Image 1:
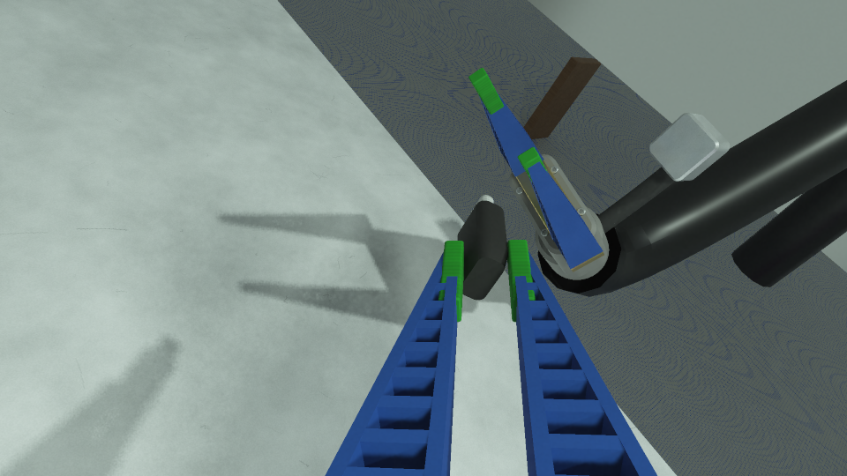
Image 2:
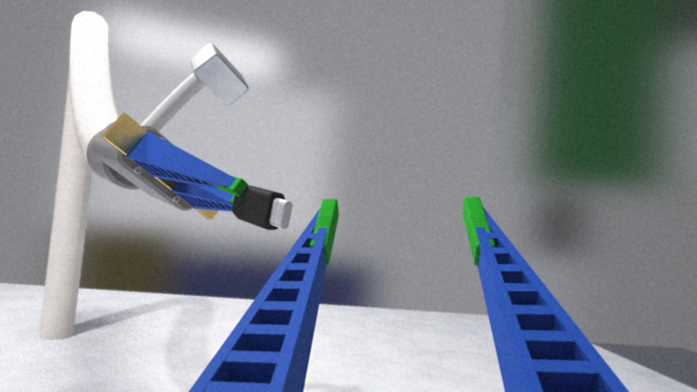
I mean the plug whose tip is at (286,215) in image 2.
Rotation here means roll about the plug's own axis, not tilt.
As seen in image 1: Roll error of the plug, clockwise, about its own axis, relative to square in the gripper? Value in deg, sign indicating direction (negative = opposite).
30
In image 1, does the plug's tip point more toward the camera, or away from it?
Away
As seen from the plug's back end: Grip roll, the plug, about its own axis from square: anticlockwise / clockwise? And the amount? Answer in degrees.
30° clockwise
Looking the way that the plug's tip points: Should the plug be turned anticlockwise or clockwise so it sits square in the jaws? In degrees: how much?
30° anticlockwise
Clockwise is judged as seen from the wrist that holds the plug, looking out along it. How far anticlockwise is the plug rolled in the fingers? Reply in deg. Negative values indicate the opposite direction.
-30
